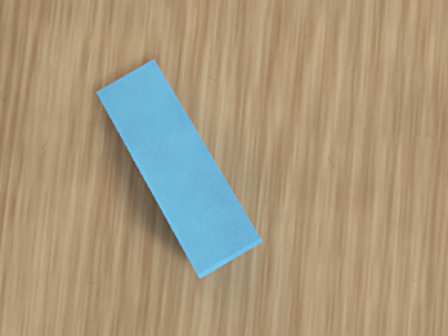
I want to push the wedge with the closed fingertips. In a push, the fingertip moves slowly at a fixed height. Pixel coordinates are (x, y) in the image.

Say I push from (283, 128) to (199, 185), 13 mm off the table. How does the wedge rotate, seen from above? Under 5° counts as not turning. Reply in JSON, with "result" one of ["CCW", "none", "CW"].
{"result": "none"}
